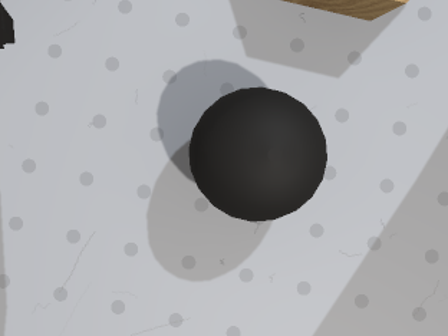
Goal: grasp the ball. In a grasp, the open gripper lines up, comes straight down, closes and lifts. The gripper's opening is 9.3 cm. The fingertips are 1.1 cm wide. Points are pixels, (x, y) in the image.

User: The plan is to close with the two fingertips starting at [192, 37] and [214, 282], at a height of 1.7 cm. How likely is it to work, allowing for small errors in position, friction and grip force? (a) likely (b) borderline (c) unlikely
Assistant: b
